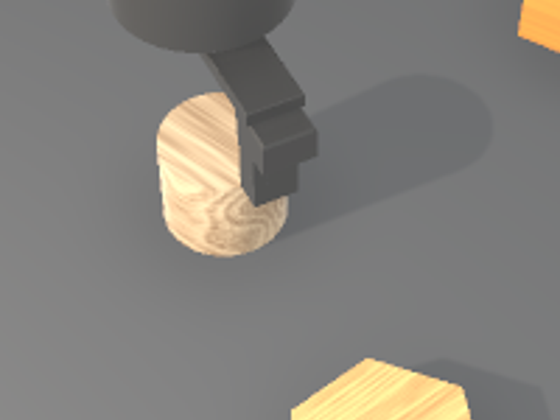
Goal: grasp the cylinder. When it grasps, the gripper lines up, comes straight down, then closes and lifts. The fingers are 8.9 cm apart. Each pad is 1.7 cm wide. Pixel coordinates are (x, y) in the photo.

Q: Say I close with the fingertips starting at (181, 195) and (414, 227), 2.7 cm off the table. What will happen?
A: A finger hits the cylinder on the way in.
